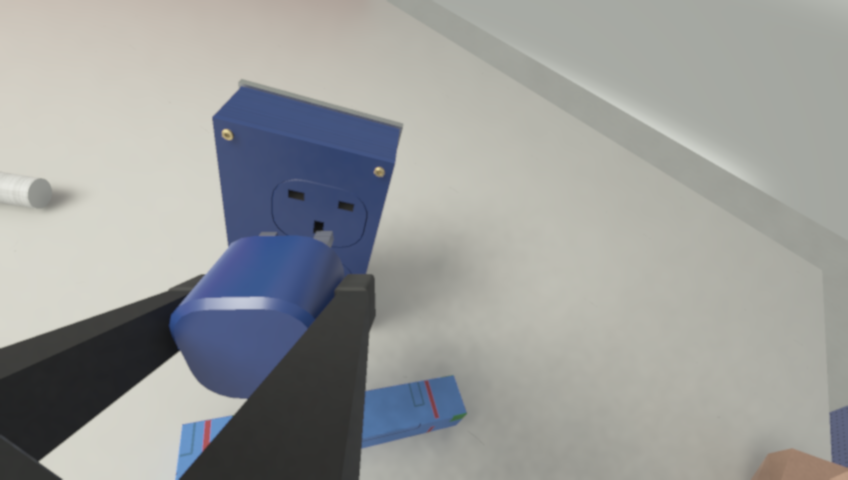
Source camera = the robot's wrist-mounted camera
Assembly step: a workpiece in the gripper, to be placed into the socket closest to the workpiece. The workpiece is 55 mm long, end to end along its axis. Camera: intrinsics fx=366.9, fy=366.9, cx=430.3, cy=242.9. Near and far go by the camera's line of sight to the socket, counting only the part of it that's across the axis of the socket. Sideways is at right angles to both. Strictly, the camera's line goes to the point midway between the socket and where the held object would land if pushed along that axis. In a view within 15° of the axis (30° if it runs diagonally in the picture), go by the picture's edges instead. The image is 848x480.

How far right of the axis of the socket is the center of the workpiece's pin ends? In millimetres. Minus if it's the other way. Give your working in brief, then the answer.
Tip at (302,254), socket at (319,216)
Gap along the axis ≈ 25.2 mm
Pushed straight in, it lands at (316,216)
Its miss has a component of 3.5 px left
Scale that way ≈ 2.24 px/mm
Offset = 3.5 / 2.24 = 1.6 mm
Answer: -1.6
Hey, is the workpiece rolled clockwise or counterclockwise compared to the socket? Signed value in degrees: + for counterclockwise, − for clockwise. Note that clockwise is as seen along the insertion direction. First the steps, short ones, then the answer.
Across its tip, its midline runs from (268,255) to (336,254)
Matched to the socket, that would run from (267,247) to (336,262)
So it's rolled about 17° counterclockwise
Answer: 17
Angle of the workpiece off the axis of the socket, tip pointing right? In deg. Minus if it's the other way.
4
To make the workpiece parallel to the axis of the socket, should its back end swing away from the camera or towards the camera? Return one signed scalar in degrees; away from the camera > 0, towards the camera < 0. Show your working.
If it were straight, the workpiece would be seen about 49° from end-on
It's seen about 37° from end-on
Its back end leans 49 - 37 = 12° towards the camera, so its tip points away from the camera
Answer: 12
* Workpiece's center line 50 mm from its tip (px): (257,345)
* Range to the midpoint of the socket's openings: 18.0 cm
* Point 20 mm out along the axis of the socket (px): (309,246)
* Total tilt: 13°
